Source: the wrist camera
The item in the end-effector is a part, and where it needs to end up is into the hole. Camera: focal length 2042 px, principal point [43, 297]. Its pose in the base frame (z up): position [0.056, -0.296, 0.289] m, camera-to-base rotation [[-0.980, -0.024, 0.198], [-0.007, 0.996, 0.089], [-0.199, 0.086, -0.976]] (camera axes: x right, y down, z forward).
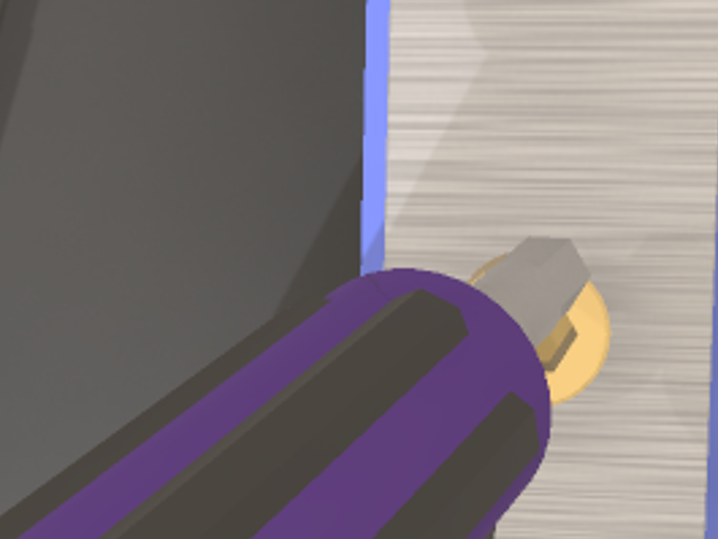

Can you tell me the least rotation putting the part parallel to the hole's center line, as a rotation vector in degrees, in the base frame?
[12, -18, 0]
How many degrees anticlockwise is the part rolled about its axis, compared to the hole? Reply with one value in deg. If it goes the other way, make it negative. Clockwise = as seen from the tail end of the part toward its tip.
0
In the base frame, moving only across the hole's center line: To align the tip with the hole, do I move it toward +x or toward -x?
+x
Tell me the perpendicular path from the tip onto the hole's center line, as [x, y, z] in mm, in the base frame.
[1.2, 6.2, 0.0]
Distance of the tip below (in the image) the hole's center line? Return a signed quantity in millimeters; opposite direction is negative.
-6.2
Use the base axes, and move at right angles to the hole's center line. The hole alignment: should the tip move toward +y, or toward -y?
+y
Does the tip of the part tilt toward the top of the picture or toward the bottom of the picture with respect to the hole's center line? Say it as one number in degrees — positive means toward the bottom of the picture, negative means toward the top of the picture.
-12
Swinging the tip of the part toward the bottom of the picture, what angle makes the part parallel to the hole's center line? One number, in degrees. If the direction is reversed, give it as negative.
12
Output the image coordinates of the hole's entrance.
[531, 333]
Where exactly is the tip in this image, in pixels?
[550, 271]
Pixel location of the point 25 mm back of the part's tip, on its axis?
[461, 356]
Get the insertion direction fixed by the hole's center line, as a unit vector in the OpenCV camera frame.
[0.20, -0.09, 0.98]
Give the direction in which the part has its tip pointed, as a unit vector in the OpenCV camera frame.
[0.48, -0.27, 0.83]
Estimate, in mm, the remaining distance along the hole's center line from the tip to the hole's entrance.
Unclear from nearly end-on: probably 0 to 18 mm. A side view would settle it.
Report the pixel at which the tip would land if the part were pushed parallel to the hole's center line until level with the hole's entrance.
[547, 265]
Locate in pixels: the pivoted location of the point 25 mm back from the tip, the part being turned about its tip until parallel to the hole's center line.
[565, 295]
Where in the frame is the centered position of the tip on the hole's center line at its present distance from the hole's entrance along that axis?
[534, 341]
